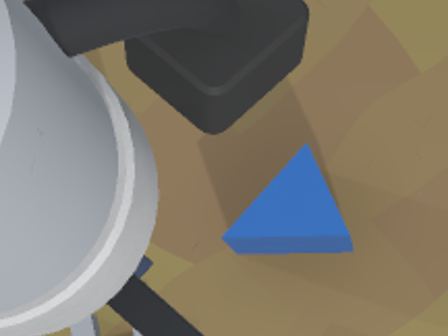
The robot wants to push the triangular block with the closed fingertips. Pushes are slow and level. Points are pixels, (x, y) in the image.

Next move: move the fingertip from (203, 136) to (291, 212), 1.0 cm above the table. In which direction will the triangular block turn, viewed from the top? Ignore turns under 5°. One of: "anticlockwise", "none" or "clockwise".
none
